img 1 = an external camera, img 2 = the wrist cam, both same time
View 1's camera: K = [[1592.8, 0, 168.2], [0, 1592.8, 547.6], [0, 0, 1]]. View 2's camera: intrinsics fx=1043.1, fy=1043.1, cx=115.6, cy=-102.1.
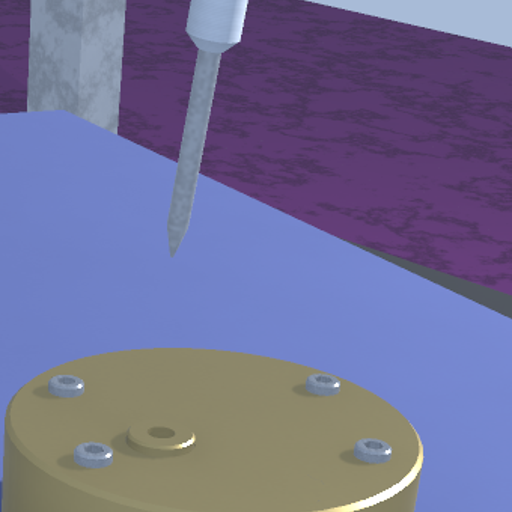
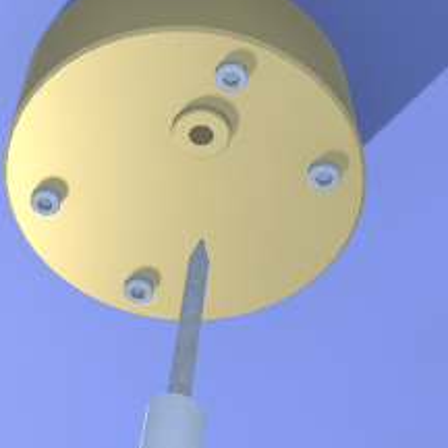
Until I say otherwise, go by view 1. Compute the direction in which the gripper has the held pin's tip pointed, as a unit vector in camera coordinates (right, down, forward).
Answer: [-0.17, 0.85, 0.50]
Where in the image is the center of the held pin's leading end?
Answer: (171, 256)
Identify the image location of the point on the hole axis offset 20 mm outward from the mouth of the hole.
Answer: (171, 307)
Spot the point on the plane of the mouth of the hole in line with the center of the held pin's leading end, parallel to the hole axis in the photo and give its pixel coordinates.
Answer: (156, 435)
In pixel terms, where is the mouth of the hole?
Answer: (161, 432)
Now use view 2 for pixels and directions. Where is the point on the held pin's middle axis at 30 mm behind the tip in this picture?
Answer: (177, 404)
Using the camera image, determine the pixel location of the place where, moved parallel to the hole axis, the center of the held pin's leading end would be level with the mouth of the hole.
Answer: (201, 129)
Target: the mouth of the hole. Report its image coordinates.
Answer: (201, 135)
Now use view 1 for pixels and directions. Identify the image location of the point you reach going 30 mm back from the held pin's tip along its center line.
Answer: (210, 47)
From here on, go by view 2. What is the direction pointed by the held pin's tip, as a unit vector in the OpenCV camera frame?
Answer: [0.18, -0.39, 0.90]
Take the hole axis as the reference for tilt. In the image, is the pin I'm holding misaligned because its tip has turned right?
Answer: Yes
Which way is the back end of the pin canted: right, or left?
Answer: It's canted left.
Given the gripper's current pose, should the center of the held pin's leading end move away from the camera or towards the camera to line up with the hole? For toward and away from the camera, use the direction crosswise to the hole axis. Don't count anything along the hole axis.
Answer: away
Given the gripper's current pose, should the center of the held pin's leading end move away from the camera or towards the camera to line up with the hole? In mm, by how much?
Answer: away, 1.3 mm
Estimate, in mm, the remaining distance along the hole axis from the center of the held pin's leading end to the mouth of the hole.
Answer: 28.0 mm
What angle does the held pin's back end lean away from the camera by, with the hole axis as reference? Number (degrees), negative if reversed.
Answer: 0
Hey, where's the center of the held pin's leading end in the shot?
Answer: (202, 239)
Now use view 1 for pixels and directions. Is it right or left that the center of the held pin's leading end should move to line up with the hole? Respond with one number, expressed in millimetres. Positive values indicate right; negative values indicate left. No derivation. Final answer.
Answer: 0.6
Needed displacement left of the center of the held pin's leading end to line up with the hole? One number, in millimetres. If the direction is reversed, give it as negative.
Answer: -0.6
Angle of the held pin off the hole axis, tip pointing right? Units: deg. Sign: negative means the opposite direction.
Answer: -5
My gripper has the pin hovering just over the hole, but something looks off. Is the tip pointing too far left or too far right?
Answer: Too far left.
